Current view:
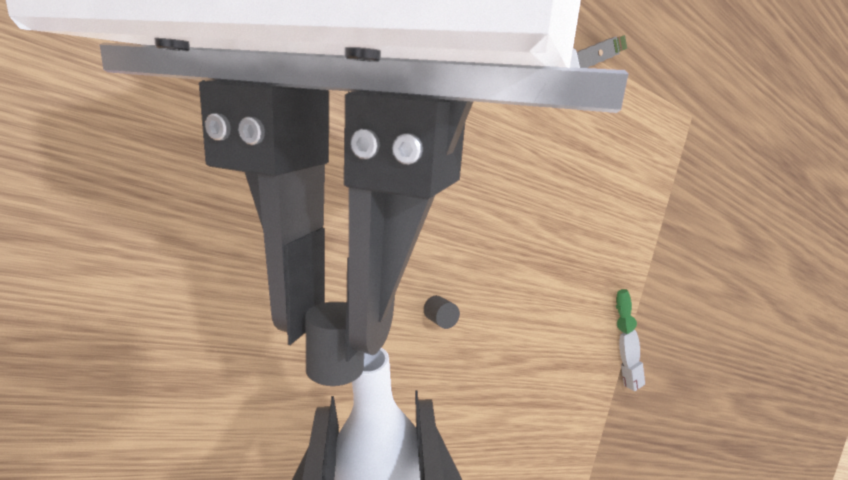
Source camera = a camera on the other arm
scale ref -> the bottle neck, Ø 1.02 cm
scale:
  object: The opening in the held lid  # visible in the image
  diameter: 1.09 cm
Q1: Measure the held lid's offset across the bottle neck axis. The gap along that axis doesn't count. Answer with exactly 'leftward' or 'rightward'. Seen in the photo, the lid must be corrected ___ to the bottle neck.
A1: rightward

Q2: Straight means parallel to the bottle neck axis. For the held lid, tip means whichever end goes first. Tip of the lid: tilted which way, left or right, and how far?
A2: 7.9° to the left

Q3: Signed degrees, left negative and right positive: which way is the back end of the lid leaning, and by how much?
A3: +7.9°

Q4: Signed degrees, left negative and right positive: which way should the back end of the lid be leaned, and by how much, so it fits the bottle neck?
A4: -7.9°

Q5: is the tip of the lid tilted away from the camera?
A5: no

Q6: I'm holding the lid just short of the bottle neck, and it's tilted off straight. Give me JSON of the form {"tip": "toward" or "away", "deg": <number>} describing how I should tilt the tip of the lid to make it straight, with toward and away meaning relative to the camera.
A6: {"tip": "away", "deg": 11.5}

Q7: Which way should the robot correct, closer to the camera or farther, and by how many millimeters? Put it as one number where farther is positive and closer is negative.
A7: +3.1 mm
